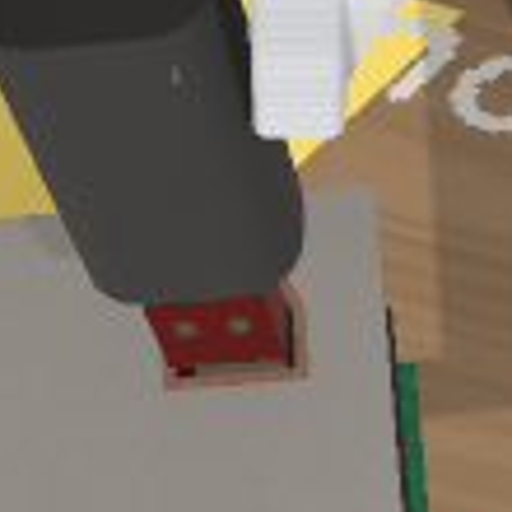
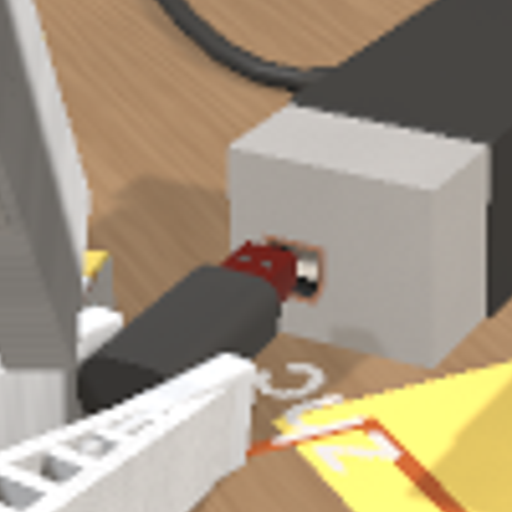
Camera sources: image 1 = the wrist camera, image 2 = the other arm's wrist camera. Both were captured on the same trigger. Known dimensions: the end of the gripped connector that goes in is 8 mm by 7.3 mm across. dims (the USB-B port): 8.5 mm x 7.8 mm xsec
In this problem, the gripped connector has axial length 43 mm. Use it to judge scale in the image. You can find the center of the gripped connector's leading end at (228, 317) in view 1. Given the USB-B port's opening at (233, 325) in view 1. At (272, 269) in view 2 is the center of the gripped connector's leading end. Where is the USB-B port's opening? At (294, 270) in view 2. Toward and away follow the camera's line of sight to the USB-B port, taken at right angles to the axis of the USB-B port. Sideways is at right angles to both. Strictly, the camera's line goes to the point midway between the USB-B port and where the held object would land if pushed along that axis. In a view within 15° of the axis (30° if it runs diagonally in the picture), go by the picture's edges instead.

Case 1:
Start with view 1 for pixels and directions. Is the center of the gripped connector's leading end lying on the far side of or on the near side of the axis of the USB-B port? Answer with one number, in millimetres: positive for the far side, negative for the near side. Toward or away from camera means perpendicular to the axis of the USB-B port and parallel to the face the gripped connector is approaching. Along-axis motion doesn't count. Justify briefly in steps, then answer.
View 1: tip at (228, 317), USB-B port at (233, 325)
View 2: tip at (272, 269), USB-B port at (294, 270)
Let g be the gap along the axis, d the offset away from view 1's camera, and s the offset to the right in view 1
s ≈ -0.2 mm
In view 1 it looks 0.6 mm out along the axis: 0.5 g + 0.87 d = 0.6
In view 2 it looks -2.0 mm across the axis (down is positive): 0.79 d - 0.61 s = -2.0
Solving: g = 5.9 mm, d = -2.7 mm
=> -2.7
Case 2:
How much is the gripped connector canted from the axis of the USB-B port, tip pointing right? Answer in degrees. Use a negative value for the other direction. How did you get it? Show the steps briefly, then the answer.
Tip at (228, 317)
30 mm back along its center line: (137, 86)
If it were straight, that would be at (179, 66)
The difference has a component of 44.8 px left
At about 17.05 px/mm, that's 44.8 / 17.05 = 2.6 mm
Its rear end leans asin(2.6 / 30) = 5° that way, so its tip points right
=> 5
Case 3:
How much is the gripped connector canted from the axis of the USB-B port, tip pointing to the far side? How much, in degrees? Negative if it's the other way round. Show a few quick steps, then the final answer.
If it were straight, the gripped connector would be seen about 30° from end-on
It's seen about 29° from end-on
Its rear end leans 30 - 29 = 1° to the near side, so its tip points to the far side
=> 1
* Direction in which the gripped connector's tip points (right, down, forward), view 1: [0.15, 0.51, 0.85]
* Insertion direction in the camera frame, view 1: [0.07, 0.55, 0.83]
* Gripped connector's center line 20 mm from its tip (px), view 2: (208, 326)
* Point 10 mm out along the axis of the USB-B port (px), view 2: (259, 298)
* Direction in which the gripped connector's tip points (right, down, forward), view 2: [0.36, -0.41, 0.84]
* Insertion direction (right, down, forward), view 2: [0.44, -0.43, 0.79]
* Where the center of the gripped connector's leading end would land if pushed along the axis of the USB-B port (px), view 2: (293, 253)
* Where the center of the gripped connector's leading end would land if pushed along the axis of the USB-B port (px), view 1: (237, 359)
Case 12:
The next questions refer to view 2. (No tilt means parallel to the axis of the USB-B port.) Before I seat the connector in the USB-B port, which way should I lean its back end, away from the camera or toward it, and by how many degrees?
Away from the camera, by 5 degrees.
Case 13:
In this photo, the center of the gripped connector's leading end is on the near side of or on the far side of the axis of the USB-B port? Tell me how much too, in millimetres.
1.8 mm to the near side
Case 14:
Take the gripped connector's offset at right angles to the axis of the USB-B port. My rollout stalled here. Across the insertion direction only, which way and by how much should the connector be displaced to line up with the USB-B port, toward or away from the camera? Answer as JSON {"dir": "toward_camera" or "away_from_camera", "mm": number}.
{"dir": "away_from_camera", "mm": 1.8}
